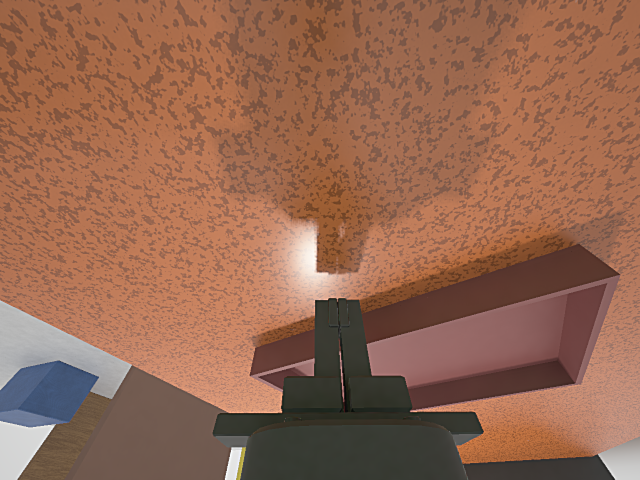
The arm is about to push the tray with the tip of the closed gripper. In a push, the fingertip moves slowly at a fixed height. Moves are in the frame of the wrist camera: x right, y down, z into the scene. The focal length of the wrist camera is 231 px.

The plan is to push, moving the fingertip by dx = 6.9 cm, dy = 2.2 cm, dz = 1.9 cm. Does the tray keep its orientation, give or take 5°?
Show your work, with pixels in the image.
The push goes from (336, 305) to (448, 332).
In the image, it goes mostly right.
The center of mass is at (415, 359). Projected to the push's height, it's at (419, 372).
The push's line passes above the center of mass.
Pushing right, above the center of mass, turns it clockwise.
Answer: No.
